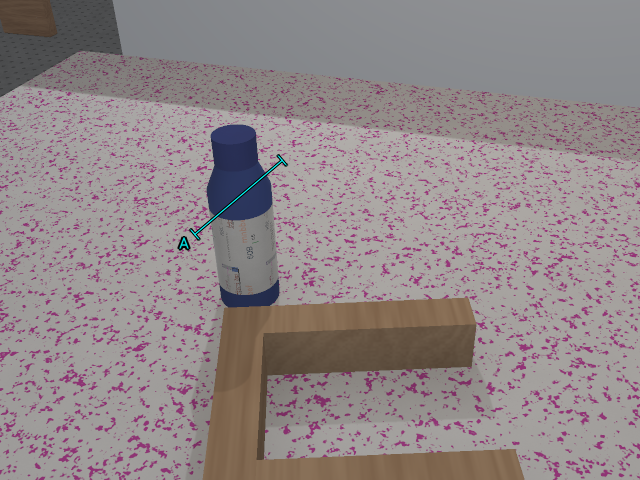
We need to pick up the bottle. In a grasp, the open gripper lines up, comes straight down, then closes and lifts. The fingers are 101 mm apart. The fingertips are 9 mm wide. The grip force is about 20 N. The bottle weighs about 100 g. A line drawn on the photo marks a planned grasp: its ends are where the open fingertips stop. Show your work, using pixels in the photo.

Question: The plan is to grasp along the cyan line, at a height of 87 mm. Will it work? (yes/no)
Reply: Open fingertips: (194, 234) and (282, 160)
Way in: clear.
The fingers overlap it by 38 mm from their tips.
Width at the pads: 40 mm
Once gripped, the pads press on it about 15° from head-on.
Weight: about 100 g
Center of mass: (243, 228), 7 mm horizontally from the middle of where it's gripped
The pads can hold that.
Answer: yes
